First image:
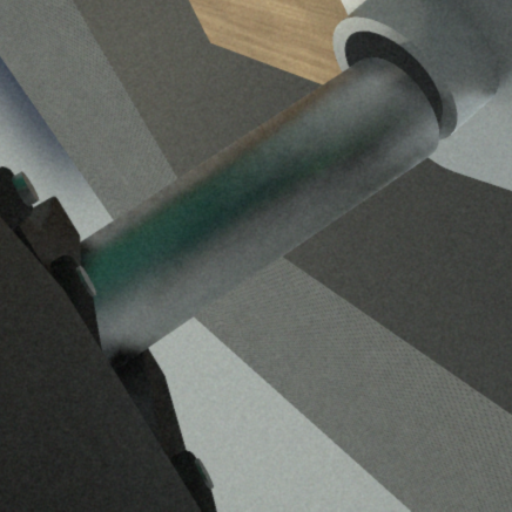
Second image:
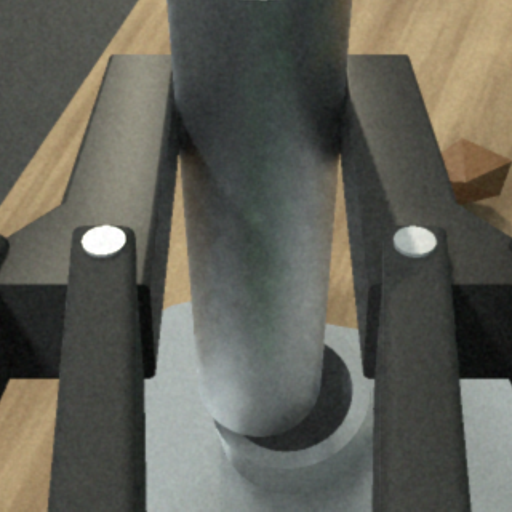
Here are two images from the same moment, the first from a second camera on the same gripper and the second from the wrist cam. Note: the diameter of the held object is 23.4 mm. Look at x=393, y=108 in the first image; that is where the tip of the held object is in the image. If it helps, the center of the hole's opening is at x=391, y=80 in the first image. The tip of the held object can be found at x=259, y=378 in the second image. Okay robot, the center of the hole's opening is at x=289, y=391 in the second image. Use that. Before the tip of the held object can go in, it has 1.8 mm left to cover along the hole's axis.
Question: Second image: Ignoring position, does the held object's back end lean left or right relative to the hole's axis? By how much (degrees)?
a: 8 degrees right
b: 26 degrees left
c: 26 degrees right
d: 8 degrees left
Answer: a
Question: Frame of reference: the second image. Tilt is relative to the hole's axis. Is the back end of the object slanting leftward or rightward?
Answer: It slants rightward.
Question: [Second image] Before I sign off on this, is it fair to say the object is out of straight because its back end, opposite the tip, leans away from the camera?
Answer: No
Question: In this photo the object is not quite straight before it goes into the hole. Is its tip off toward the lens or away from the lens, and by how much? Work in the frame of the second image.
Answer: Away from the lens, 2°
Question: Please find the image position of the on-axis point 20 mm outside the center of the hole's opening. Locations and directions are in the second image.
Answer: x=275, y=336
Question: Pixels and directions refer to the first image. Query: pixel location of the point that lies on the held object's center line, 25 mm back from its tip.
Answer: x=294, y=174
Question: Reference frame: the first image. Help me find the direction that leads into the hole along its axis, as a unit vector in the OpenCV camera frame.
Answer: [0.76, -0.64, 0.11]
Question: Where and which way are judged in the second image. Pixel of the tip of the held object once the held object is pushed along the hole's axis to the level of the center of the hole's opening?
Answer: x=260, y=383
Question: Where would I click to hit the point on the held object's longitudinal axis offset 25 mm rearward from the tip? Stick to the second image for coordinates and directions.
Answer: x=259, y=308
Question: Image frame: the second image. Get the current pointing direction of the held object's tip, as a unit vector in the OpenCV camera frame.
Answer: [0.00, 0.68, 0.74]
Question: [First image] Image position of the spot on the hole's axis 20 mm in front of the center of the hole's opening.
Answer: x=317, y=145
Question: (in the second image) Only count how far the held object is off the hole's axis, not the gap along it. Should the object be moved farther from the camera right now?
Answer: No
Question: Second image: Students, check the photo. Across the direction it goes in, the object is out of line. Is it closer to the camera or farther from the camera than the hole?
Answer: Farther
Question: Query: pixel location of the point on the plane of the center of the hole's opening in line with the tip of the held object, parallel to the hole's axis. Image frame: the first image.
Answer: x=400, y=102
